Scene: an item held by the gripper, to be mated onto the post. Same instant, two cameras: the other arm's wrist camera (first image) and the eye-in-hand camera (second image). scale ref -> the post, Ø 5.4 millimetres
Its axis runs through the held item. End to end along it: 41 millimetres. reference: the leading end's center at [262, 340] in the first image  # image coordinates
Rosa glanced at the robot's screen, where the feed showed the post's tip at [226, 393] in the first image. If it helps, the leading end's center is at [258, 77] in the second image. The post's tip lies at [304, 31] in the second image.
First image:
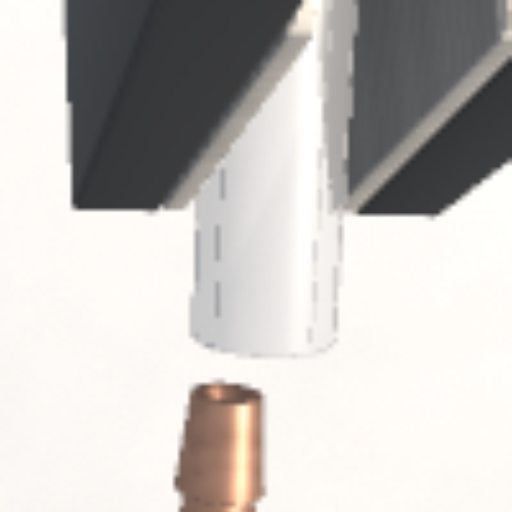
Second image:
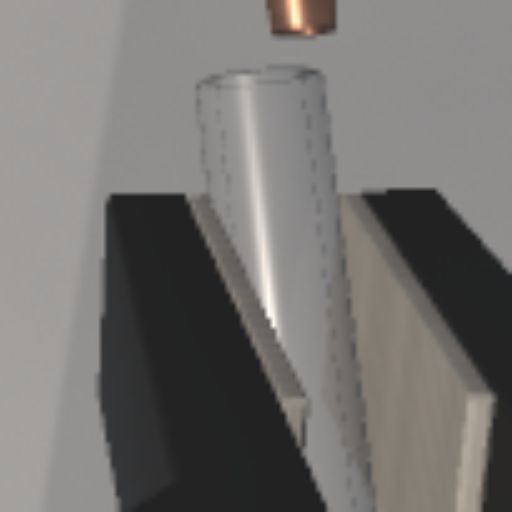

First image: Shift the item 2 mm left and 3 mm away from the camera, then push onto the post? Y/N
No. That move goes the wrong way. Shift the item 2 mm left and 3 mm towards the camera. Then slide it straight on.
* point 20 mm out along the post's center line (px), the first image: [252, 64]
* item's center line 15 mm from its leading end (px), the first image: [275, 98]
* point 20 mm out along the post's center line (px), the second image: [333, 332]
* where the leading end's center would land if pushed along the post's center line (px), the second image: [255, 40]
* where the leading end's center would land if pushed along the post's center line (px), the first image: [259, 380]
